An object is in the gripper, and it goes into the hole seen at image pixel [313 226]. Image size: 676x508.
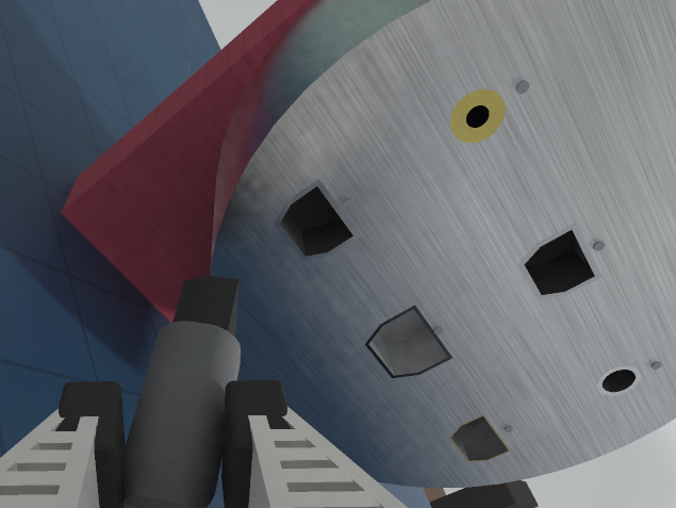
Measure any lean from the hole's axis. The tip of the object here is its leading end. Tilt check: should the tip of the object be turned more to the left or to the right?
left

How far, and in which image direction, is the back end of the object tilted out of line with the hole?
10° to the left

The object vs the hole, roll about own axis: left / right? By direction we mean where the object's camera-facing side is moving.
Right

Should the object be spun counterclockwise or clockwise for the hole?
Counterclockwise

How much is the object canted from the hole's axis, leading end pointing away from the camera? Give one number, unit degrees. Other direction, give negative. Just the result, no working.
-13

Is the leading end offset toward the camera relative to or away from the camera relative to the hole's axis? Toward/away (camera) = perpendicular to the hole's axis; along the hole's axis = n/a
Away

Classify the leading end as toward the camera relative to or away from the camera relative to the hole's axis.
Away
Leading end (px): [211, 300]
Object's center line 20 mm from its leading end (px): [190, 388]
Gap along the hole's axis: 18.8 mm
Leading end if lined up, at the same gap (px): [323, 275]
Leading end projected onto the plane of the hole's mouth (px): [214, 249]
